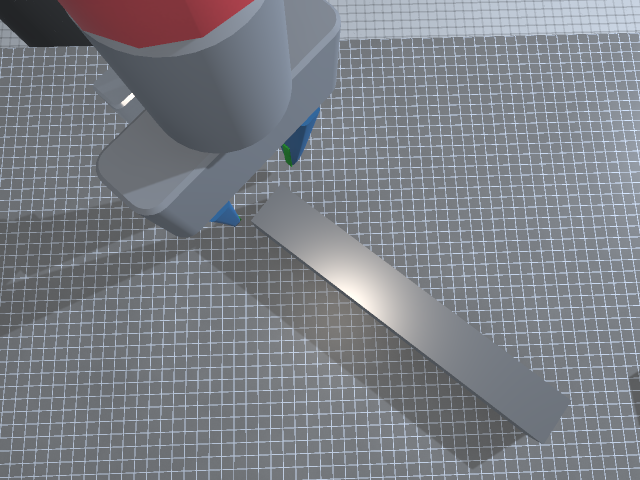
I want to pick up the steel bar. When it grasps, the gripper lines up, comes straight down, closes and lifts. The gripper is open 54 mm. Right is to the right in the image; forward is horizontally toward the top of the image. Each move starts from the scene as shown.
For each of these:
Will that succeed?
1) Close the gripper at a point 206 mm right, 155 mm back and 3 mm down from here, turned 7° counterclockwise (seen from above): No.
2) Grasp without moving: No.
